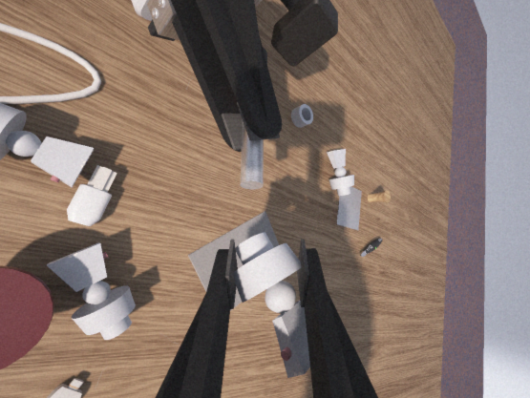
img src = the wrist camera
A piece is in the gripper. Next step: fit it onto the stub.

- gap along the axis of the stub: 28.6 mm
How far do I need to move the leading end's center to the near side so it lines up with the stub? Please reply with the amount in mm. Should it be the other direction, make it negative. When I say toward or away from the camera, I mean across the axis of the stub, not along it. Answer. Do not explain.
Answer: -1.5
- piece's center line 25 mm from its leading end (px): (276, 288)
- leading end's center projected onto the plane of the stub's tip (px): (251, 184)
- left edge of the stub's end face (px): (240, 185)
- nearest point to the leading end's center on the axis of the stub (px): (250, 241)
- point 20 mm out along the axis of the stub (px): (250, 223)
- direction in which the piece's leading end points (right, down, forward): [-0.50, -0.84, 0.21]
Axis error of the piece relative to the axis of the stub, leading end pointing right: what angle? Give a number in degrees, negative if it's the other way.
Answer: -29
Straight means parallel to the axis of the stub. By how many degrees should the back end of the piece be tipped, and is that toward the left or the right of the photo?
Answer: 29°, toward the left.
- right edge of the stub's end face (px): (263, 185)
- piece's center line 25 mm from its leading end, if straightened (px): (249, 296)
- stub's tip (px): (251, 185)
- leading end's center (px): (250, 240)
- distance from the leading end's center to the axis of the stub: 1.5 mm
